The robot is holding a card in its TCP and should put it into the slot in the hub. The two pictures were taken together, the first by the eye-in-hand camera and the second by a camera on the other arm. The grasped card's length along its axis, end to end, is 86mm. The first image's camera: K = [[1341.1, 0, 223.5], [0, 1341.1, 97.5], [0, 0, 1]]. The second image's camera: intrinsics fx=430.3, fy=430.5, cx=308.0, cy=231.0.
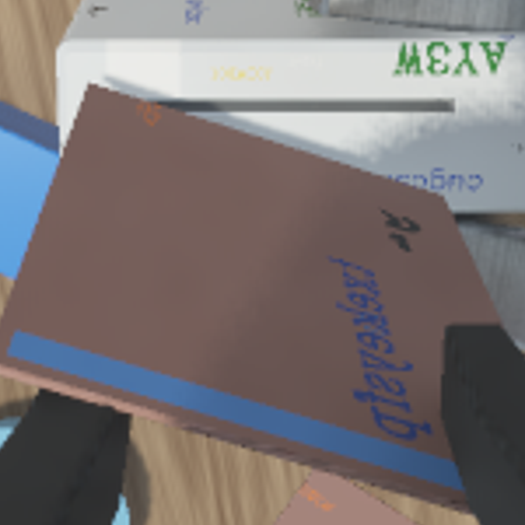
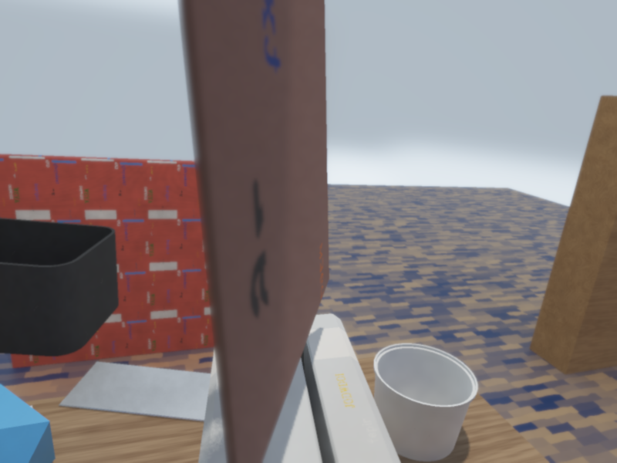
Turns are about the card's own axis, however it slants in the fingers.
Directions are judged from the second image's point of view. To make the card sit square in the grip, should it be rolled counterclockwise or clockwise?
counterclockwise

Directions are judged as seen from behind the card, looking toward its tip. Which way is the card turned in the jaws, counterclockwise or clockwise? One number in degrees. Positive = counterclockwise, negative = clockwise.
-18.5

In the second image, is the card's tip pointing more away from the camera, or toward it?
away

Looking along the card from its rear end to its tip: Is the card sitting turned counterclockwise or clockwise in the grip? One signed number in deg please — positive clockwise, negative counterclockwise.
+18.5
